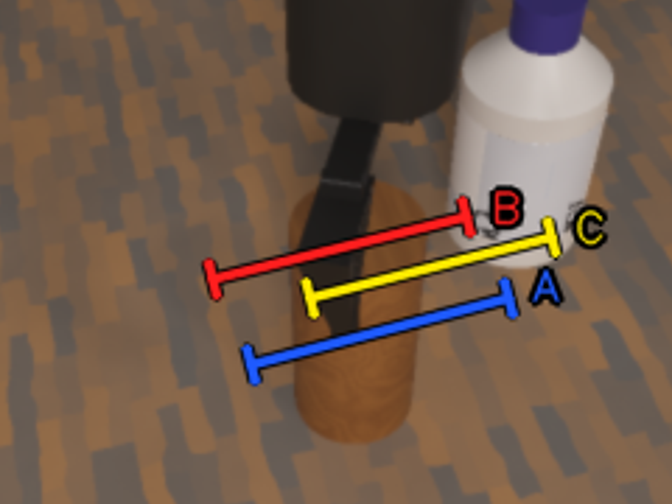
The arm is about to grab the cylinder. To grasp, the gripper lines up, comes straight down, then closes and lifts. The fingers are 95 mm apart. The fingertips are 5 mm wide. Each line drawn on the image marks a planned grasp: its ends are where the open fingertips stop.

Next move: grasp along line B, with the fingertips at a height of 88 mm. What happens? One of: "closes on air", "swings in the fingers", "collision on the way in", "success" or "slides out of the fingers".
success
